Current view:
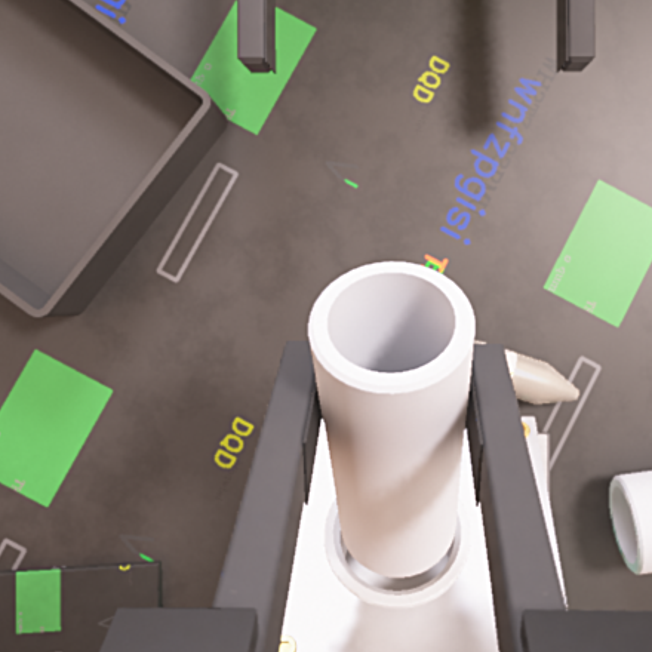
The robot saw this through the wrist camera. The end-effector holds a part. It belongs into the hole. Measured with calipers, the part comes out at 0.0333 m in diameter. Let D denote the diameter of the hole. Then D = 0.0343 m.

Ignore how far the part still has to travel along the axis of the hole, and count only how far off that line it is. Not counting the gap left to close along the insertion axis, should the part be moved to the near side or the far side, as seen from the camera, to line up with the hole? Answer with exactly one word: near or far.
far

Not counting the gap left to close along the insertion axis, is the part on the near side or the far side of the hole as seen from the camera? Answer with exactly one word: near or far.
near

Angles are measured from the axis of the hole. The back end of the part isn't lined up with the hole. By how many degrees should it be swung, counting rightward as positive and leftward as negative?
+2°

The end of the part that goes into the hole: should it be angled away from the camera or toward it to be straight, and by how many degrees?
Toward the camera, 2°

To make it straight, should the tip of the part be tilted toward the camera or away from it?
The tip should be tilted 2° toward the camera.

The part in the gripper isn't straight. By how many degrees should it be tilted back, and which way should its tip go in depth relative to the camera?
2°, tip toward the camera
